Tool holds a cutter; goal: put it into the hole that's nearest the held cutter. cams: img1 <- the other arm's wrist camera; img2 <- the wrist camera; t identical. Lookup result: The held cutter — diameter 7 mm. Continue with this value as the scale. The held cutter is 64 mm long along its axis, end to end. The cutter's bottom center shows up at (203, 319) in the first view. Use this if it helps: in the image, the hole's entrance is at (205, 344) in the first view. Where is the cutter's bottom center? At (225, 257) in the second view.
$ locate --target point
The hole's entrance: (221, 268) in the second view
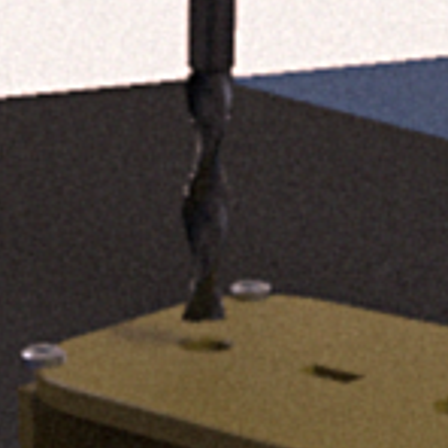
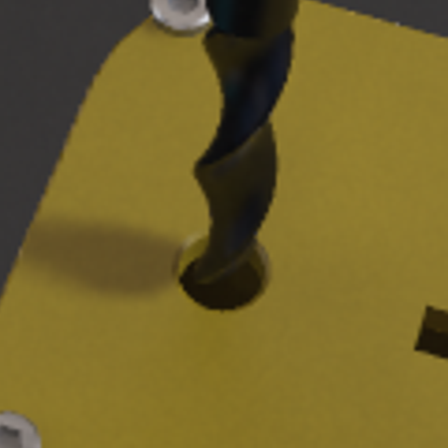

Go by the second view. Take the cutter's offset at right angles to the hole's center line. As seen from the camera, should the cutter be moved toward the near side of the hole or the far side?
far

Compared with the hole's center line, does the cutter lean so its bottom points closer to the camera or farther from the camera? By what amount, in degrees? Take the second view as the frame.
3 deg closer

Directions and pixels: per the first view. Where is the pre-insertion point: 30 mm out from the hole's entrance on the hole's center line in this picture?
(205, 138)

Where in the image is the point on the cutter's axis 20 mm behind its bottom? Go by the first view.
(207, 181)

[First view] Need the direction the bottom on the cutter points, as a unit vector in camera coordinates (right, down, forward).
[-0.01, 0.96, 0.27]

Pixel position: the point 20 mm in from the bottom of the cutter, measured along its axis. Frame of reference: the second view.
(239, 124)

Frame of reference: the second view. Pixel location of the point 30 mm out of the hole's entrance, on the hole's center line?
(239, 83)

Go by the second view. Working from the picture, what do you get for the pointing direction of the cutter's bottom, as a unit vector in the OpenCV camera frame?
[-0.12, 0.64, 0.76]

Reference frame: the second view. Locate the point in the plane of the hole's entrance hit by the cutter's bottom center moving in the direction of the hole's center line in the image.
(223, 279)

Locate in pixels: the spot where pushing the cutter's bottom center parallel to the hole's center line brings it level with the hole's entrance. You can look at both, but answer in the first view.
(203, 346)

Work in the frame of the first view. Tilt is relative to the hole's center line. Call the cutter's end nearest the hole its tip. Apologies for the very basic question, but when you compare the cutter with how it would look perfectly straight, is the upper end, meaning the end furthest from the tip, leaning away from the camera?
Yes
